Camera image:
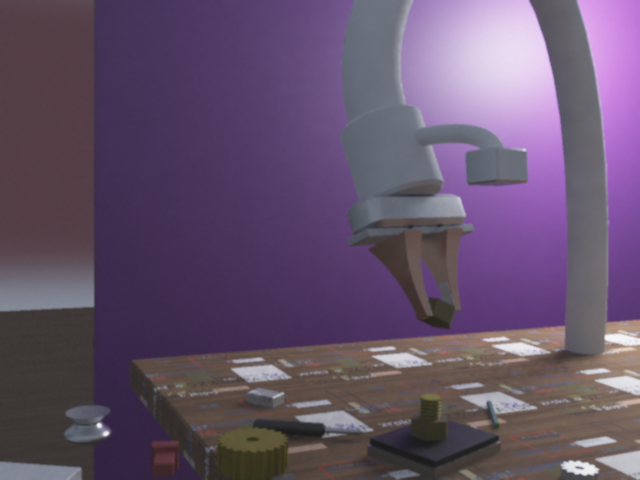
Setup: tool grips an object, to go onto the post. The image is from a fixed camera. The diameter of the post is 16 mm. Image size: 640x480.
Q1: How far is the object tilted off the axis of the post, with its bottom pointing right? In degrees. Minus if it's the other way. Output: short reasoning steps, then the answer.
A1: Bottom at [432, 321]
10 mm back along its center line: [437, 309]
If it were straight, that would be at [433, 307]
The difference has a component of 3.9 px right
At about 1.38 px/mm, that's 3.9 / 1.38 = 2.8 mm
Its back end leans asin(2.8 / 10) = 16° that way, so its bottom points left
=> -16

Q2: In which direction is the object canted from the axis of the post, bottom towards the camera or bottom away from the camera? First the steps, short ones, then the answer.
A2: If it were straight, the object would be seen about 79° from end-on
It's seen about 106° from end-on
Its back end leans 106 - 79 = 27° away from the camera, so its bottom points towards the camera
=> towards

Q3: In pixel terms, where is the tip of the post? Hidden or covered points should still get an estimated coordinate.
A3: [430, 396]

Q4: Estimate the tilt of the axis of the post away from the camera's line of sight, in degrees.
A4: 74

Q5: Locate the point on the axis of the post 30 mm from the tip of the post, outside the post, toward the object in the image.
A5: [432, 356]

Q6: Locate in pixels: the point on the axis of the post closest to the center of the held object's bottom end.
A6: [433, 321]

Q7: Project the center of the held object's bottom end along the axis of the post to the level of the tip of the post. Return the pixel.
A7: [429, 397]

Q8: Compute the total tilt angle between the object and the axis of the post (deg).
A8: 31
